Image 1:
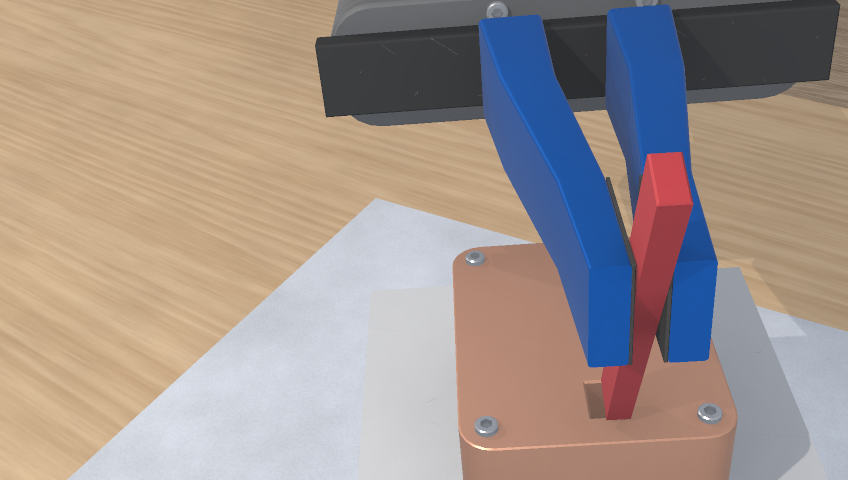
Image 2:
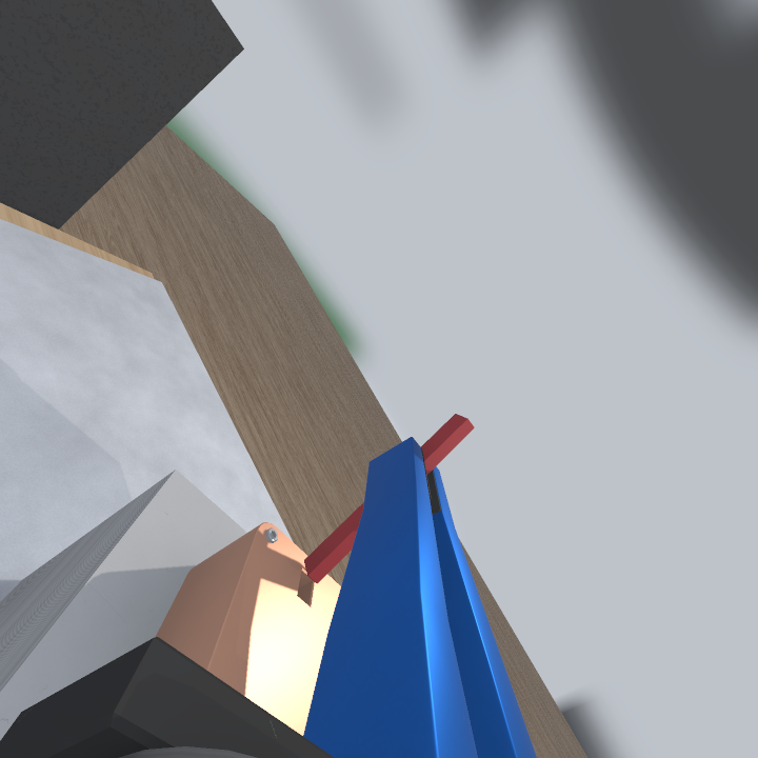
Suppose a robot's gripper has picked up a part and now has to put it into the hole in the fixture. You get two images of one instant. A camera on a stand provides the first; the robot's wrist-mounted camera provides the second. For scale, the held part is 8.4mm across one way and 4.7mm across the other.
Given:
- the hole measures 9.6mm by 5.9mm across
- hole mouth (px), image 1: (603, 398)
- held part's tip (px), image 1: (615, 399)
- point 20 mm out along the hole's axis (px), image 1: (605, 322)
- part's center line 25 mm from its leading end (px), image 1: (629, 343)
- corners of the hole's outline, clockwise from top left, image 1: (585, 382), (614, 380), (621, 415), (591, 417)
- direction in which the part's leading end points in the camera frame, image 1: [0.07, 0.53, 0.85]
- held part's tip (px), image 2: (309, 572)
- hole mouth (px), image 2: (306, 587)
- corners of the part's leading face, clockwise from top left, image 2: (303, 560), (312, 568), (316, 584), (307, 576)
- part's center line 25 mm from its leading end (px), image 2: (365, 517)
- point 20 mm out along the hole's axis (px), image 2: (355, 558)
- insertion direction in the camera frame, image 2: [-0.81, 0.56, 0.19]
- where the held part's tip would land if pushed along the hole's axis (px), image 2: (304, 575)
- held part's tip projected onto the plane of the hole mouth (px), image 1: (615, 408)

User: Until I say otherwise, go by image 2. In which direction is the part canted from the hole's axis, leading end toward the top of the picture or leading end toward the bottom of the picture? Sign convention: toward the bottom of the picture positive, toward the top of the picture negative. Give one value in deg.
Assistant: 14.2

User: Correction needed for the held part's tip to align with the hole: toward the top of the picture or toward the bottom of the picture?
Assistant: down

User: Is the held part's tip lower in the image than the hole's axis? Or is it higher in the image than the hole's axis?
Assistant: higher

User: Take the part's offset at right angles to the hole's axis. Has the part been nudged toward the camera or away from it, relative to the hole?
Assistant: Away from it

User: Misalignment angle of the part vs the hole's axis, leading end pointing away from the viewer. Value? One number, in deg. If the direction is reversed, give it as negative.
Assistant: -16.9

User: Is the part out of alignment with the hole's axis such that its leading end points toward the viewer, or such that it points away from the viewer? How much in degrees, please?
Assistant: 16.9° toward

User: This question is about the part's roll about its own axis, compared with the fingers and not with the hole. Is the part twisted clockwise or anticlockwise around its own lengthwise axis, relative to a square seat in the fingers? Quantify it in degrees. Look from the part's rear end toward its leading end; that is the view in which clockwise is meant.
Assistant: 0.1° clockwise

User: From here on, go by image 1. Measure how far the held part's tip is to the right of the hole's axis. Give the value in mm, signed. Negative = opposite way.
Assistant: 2.4

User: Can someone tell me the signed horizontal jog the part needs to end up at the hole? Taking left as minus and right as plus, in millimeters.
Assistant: -2.4 mm

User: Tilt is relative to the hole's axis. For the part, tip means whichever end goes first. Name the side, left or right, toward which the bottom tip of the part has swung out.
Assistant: left
